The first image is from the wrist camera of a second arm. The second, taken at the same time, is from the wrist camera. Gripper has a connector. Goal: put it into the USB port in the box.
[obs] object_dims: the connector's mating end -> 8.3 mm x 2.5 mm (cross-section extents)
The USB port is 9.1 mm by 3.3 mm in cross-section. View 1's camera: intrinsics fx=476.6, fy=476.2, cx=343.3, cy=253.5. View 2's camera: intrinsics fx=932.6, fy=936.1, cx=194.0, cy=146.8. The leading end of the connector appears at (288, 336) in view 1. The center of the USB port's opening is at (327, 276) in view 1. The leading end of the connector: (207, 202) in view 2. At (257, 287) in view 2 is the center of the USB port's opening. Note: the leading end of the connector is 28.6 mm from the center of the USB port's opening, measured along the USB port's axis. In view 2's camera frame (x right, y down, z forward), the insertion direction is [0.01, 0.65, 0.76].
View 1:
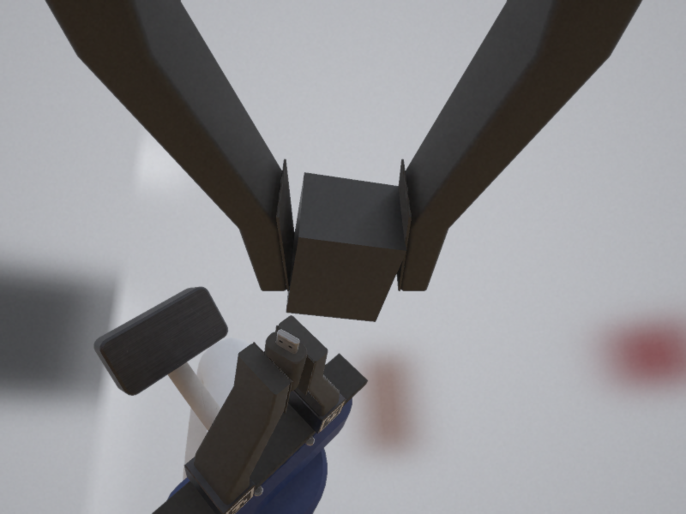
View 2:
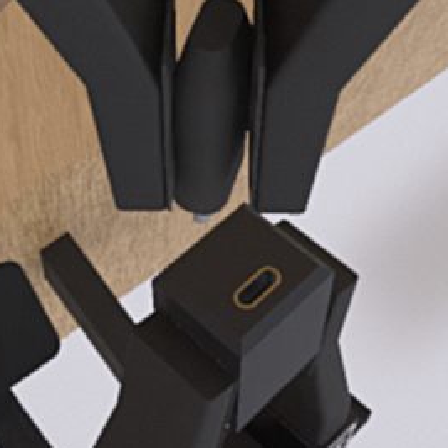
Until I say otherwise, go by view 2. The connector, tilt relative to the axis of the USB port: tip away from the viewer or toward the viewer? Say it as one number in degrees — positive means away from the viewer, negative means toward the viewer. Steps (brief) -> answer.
If it were straight, the connector would be seen about 37° from end-on
It's seen about 35° from end-on
Its rear end leans 37 - 35 = 2° toward the viewer, so its tip points away from the viewer
Final answer: 2
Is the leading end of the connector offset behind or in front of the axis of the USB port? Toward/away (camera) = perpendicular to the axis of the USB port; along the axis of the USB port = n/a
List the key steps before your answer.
View 2: tip at (207, 202), USB port at (257, 287)
View 1: tip at (288, 336), USB port at (327, 276)
Let g be the gap along the axis, d the offset away from view 2's camera, and s the offset to the right in view 2
s ≈ -8.7 mm
In view 2 it looks 11.8 mm out along the axis: 0.53 g + 0.85 d + 0.04 s = 11.8
In view 1 it looks -7.5 mm across the axis (right is positive): 0.86 d + 0.52 s = -7.5
Solving: g = 28.5 mm, d = -3.5 mm
Final answer: in front
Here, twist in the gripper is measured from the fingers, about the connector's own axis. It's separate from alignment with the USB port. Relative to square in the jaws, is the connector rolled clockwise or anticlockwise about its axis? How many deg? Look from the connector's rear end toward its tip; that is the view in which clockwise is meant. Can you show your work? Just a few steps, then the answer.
Across its tip, its midline runs from (199, 200) to (215, 205)
Square in the fingers, that would run from (198, 202) to (215, 203)
So it's rolled about 17° clockwise
Final answer: 17 deg clockwise
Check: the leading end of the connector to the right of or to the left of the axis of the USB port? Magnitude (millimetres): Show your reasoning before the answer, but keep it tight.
Tip at (207, 202), USB port at (257, 287)
Gap along the axis ≈ 28.6 mm
Pushed straight in, it lands at (206, 302)
Its miss has a component of 50.1 px to the left
Scale that way ≈ 5.74 px/mm
Offset = 50.1 / 5.74 = 8.7 mm
Final answer: 8.7 mm left
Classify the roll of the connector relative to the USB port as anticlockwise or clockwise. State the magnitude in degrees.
27 deg anticlockwise
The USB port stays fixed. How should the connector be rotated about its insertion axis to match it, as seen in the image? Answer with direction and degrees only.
clockwise 27 degrees
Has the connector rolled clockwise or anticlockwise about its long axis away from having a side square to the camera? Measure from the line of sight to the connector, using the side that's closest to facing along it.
clockwise
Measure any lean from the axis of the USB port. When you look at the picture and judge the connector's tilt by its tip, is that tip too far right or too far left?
The tip is too far left.
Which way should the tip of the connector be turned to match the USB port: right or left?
Right
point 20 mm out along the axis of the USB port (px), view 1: (317, 314)
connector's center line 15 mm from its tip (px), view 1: (284, 357)
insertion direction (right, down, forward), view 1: [0.18, -0.65, -0.74]
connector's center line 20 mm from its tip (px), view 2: (211, 116)
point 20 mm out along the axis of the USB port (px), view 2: (263, 220)
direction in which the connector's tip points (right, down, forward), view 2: [-0.02, 0.62, 0.78]
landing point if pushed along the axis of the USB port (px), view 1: (298, 284)
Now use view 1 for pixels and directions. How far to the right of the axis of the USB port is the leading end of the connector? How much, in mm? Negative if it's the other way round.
-7.7
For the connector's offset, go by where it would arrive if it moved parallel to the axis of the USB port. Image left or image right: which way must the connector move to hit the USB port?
Image right
